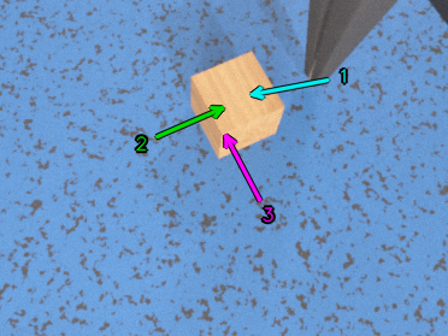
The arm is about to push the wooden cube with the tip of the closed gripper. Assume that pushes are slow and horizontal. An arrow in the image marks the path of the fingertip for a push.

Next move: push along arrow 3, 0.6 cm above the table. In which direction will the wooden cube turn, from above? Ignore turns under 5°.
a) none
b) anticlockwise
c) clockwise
c
